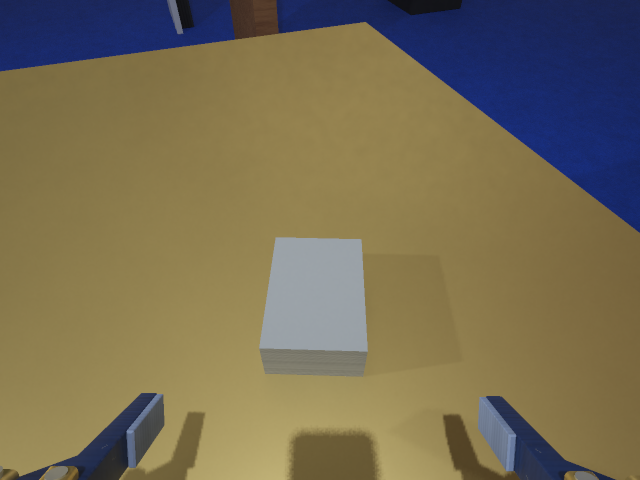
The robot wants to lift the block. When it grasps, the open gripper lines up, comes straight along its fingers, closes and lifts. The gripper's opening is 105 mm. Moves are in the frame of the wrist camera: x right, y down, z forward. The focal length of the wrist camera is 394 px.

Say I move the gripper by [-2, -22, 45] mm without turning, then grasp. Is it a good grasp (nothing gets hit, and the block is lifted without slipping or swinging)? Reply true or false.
false
